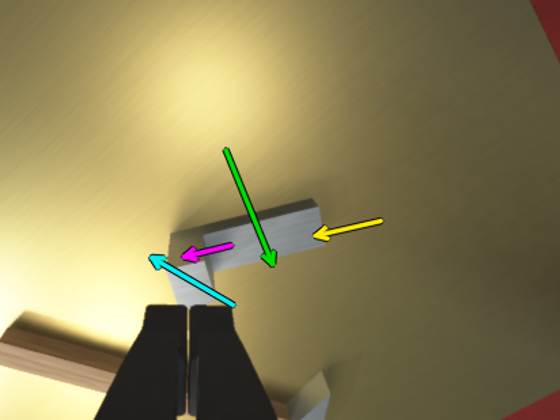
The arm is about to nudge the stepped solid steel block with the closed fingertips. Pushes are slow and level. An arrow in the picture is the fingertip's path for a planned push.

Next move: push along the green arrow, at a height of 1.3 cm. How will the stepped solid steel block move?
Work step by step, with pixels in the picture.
The push goes from [225, 149] to [272, 264].
In the picture, it goes mostly down.
The center of mass is at [228, 249].
The push's line passes right of the center of mass.
Pushing down, right of the center of mass, turns it clockwise.
Answer: It slides, and turns clockwise by about 50° (seen from above).
